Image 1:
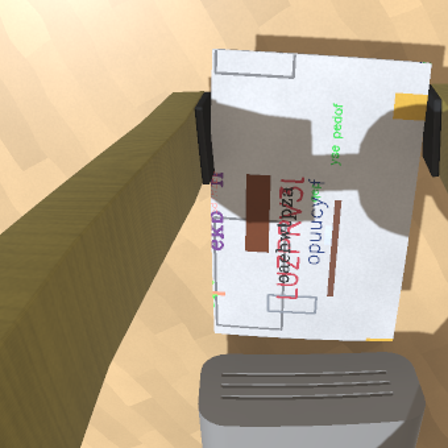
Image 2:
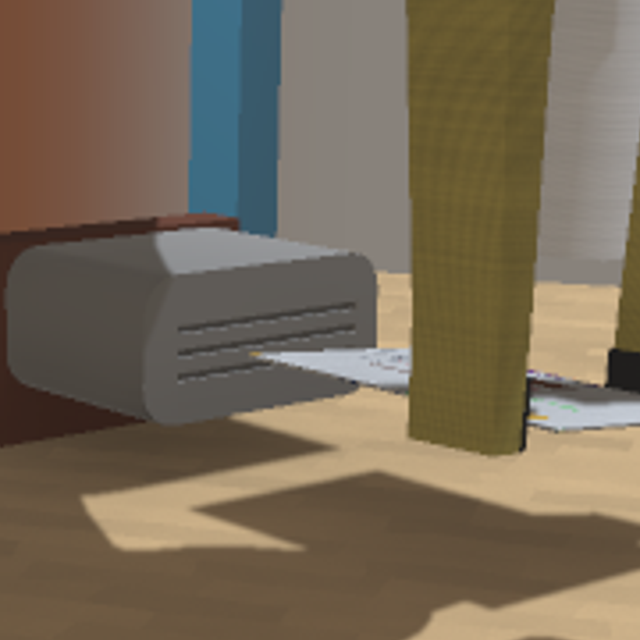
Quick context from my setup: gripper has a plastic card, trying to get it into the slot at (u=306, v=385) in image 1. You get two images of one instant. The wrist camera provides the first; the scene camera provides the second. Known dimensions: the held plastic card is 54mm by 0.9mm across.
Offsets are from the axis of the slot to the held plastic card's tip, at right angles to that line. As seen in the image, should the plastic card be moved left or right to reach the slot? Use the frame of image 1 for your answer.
Right
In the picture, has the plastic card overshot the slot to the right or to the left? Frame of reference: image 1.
It has overshot to the left.
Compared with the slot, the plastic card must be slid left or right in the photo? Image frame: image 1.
Right
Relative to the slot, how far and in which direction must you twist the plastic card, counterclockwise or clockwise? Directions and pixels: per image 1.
Twist it 5° counterclockwise.
